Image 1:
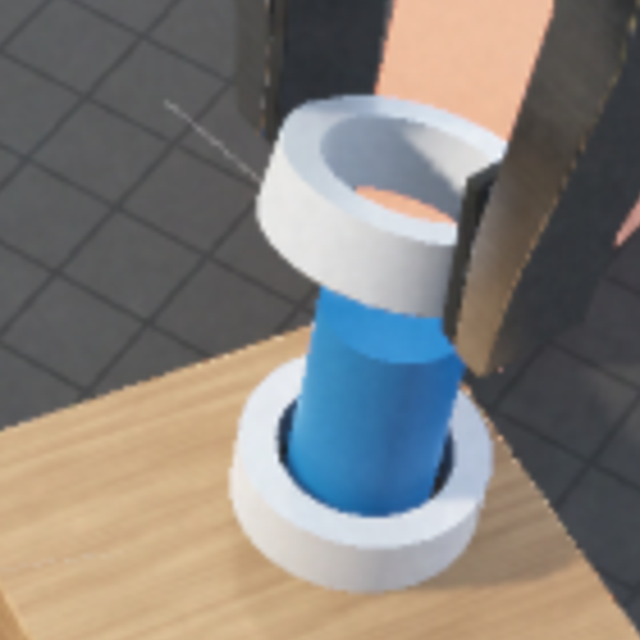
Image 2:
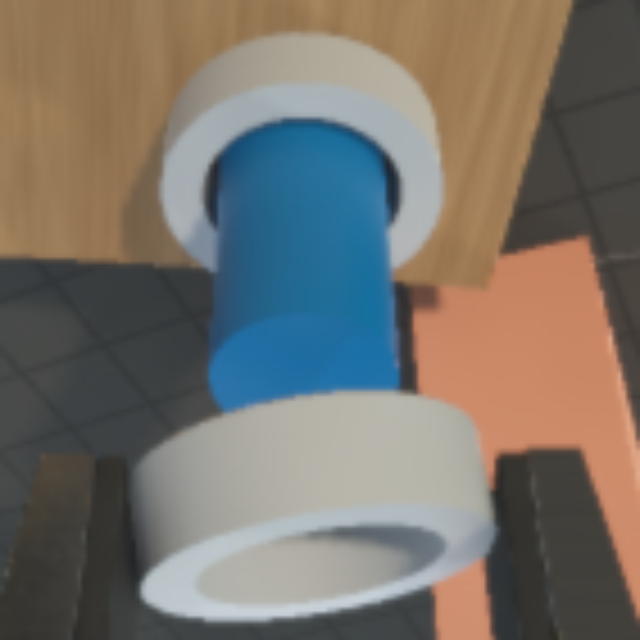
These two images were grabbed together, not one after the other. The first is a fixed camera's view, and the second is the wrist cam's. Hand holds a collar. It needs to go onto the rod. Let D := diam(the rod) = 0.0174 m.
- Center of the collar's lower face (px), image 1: (389, 241)
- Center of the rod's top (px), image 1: (398, 303)
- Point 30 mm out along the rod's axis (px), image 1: (442, 116)
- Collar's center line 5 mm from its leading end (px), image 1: (403, 202)
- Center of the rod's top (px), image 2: (304, 379)
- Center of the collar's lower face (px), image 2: (303, 463)
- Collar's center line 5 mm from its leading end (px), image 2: (312, 519)
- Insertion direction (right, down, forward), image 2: [0.00, -0.82, 0.58]
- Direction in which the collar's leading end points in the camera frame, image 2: [-0.16, -0.94, 0.30]
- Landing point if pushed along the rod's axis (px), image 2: (302, 352)
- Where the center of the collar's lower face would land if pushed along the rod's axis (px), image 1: (372, 316)
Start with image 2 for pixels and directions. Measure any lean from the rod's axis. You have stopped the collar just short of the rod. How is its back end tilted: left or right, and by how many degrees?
Right, 9°
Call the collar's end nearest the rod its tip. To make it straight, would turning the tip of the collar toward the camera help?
No
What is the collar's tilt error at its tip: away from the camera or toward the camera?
The tip is off by 18° toward the camera.
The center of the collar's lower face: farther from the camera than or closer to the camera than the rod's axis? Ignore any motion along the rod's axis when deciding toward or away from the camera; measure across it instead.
Closer
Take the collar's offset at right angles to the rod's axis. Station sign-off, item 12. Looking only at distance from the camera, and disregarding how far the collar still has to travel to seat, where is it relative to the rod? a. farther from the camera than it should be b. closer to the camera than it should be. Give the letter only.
b
